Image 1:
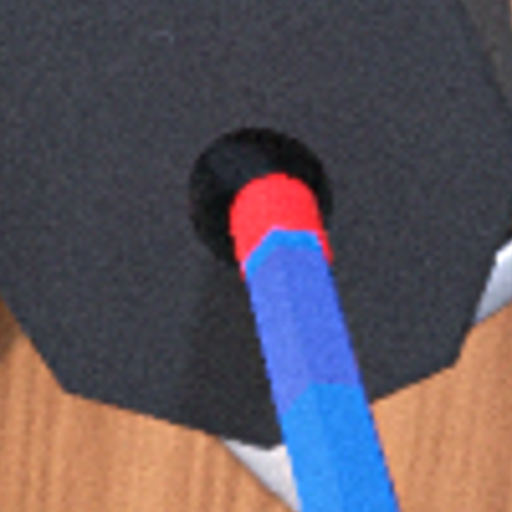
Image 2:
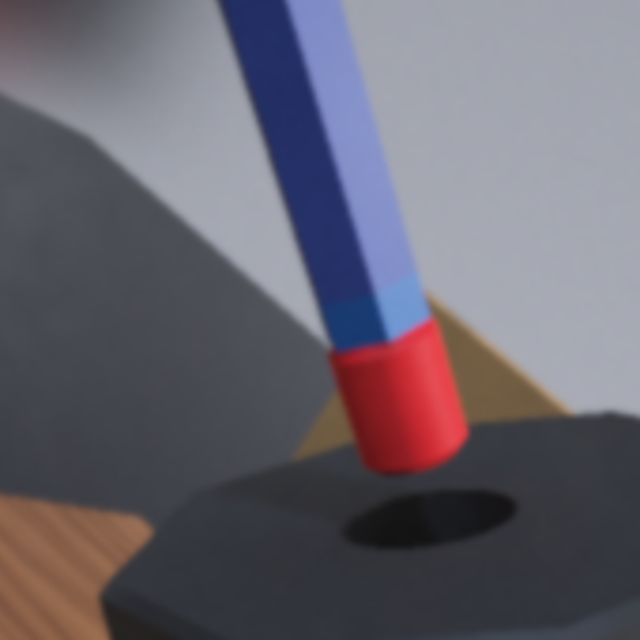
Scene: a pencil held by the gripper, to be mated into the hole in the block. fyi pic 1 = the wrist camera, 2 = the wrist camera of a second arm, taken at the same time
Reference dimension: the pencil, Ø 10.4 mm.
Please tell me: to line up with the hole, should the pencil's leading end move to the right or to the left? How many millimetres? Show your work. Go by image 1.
Leading end at (274, 214), hole at (259, 201)
Gap along the axis ≈ 6.9 mm
Pushed straight in, it lands at (276, 191)
Its miss has a component of 15.6 px to the right
Scale that way ≈ 8.21 px/mm
Offset = 15.6 / 8.21 = 1.9 mm
=> Left, 1.9 mm
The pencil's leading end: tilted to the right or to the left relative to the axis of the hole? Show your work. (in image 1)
Leading end at (274, 214)
50 mm back along its center line: (335, 448)
If it were straight, that would be at (254, 422)
The difference has a component of 83.2 px to the right
At about 9.85 px/mm, that's 83.2 / 9.85 = 8.4 mm
Its rear end leans asin(8.4 / 50) = 10° that way, so its leading end points to the left
=> Left
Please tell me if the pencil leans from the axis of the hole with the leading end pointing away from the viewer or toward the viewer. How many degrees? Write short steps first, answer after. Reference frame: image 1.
Leading end at (274, 214)
50 mm back along its center line: (335, 448)
If it were straight, that would be at (254, 422)
The difference has a component of 20.3 px away from the viewer
At about 8.84 px/mm, that's 20.3 / 8.84 = 2.3 mm
Its rear end leans asin(2.3 / 50) = 3° that way, so its leading end points toward the viewer
=> Toward, 3 degrees
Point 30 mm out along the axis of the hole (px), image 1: (247, 312)
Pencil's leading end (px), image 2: (416, 456)
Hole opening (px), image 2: (428, 517)
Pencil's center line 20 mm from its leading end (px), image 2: (352, 246)
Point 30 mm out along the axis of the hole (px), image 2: (384, 193)
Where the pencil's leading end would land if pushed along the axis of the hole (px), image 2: (426, 525)
